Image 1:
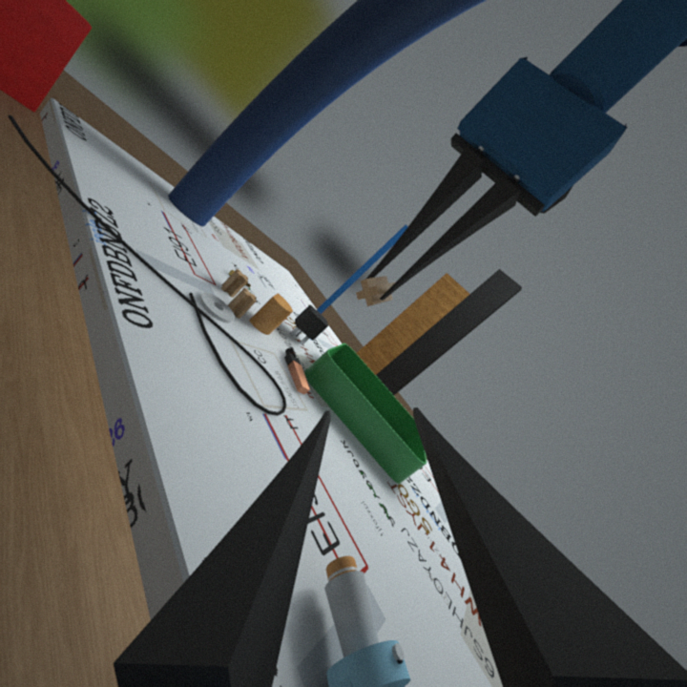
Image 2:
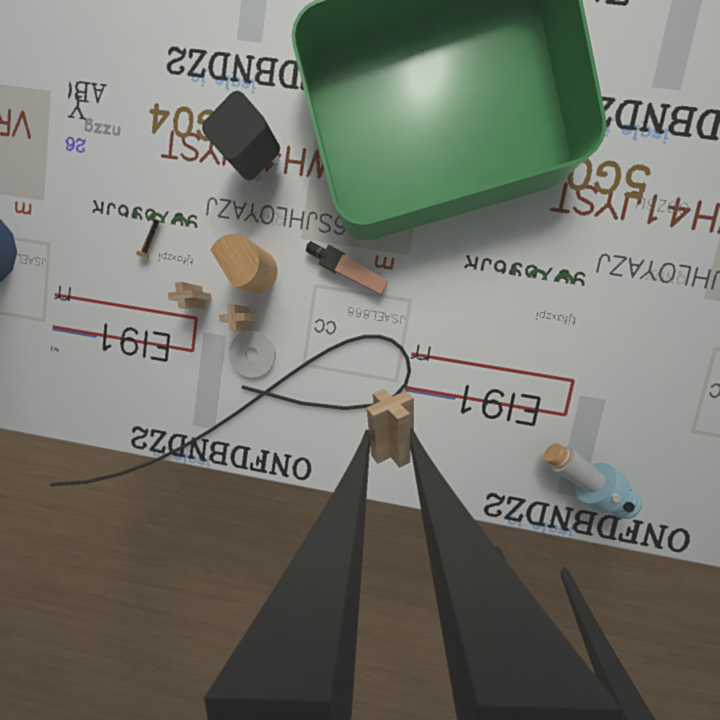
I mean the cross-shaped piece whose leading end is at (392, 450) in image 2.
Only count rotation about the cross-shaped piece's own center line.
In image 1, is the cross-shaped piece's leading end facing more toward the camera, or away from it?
Toward
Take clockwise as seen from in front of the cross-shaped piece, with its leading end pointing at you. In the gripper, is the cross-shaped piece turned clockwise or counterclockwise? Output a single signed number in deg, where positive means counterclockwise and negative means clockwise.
-30
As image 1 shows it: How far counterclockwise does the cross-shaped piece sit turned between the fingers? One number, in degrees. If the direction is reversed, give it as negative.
-30
